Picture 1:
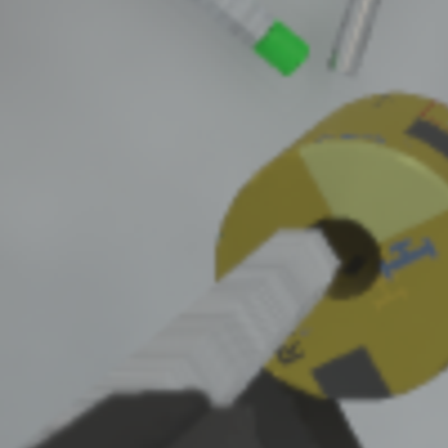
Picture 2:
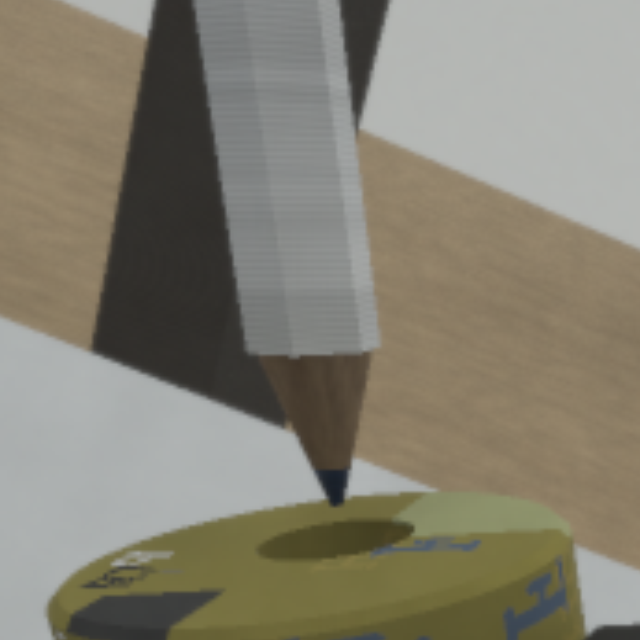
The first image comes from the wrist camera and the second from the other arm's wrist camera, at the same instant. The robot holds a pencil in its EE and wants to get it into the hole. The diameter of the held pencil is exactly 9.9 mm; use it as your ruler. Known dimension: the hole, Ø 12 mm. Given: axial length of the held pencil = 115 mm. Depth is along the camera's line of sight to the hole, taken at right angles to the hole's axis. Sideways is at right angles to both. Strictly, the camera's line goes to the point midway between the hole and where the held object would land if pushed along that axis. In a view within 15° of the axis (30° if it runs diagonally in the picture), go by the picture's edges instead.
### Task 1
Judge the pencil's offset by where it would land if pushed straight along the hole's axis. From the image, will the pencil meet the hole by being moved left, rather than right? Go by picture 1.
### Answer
No
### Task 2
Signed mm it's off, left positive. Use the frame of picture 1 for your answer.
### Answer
2.1 mm
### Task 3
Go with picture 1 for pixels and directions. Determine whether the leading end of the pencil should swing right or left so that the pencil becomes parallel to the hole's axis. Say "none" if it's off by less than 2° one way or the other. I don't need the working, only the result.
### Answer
none
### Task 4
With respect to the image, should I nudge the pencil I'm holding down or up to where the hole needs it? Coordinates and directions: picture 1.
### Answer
down
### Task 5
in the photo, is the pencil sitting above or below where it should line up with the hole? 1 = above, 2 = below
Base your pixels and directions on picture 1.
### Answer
1
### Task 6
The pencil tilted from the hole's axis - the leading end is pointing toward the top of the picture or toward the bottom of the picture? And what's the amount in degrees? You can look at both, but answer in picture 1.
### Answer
3° down
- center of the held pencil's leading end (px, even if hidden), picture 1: (319, 245)
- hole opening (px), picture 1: (338, 258)
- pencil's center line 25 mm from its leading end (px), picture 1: (281, 283)
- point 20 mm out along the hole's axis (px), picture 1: (307, 297)
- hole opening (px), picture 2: (337, 538)
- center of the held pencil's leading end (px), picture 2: (336, 504)
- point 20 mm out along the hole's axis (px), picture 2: (286, 288)
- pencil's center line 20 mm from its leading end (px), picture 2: (303, 256)
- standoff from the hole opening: 2.1 mm
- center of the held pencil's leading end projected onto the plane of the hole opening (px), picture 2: (341, 529)
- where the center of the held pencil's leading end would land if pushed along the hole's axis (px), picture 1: (322, 241)
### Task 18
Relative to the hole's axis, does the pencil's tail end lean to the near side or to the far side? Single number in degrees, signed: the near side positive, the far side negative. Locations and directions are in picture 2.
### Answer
-1
